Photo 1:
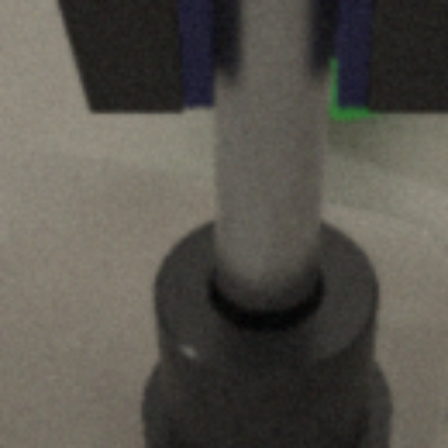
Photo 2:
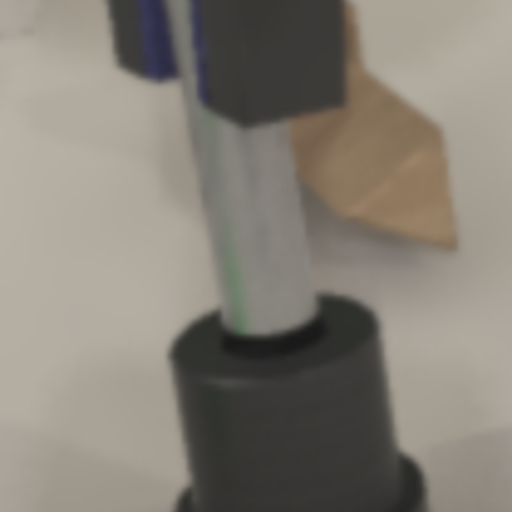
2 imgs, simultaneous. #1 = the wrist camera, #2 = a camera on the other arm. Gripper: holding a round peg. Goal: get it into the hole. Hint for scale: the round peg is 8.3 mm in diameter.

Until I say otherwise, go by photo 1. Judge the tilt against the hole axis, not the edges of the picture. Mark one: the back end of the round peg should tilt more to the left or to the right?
left
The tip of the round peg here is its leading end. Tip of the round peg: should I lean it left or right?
Right.
